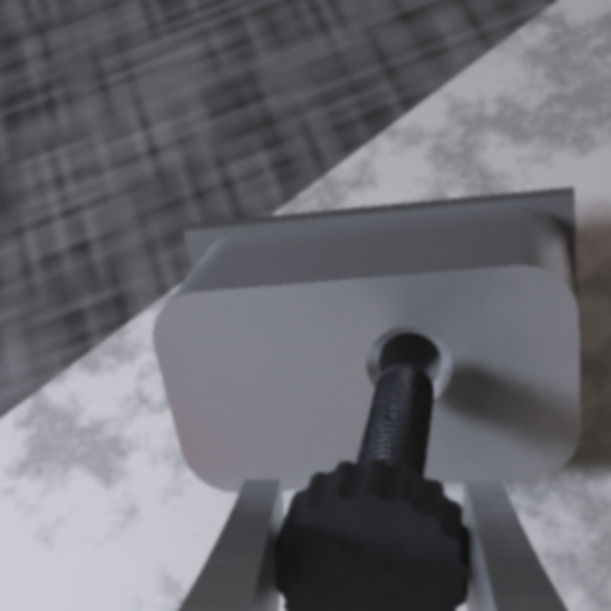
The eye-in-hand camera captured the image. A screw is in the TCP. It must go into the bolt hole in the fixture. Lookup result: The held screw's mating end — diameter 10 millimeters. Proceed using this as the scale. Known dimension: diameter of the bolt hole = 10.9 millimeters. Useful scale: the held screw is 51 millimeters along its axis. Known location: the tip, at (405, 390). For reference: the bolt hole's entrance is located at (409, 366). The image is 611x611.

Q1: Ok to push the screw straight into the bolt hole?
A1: Yes. It's lined up and straight, so guide it straight in.
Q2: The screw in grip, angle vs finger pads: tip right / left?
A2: Right
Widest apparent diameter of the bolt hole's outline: 64 px
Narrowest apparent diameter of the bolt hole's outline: 58 px
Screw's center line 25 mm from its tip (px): (390, 467)
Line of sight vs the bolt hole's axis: 25°
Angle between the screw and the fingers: 6°
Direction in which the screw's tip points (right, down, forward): [0.11, -0.54, 0.83]
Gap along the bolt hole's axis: 8.4 mm
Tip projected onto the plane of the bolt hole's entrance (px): (409, 368)
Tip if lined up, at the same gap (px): (405, 388)
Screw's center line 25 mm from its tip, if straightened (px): (390, 467)
